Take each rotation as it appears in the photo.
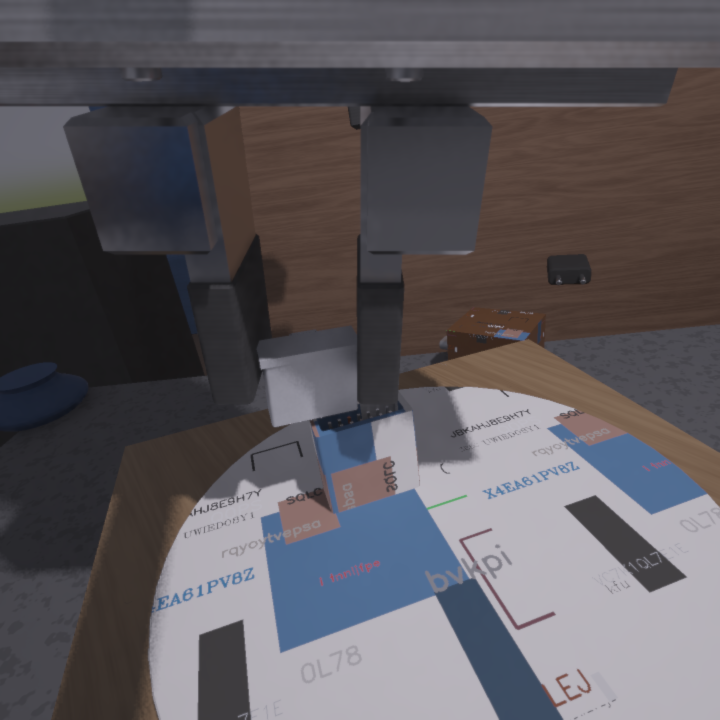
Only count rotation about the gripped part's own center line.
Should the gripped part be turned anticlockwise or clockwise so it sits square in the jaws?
clockwise
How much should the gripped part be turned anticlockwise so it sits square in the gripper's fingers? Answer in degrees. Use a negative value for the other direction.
-18
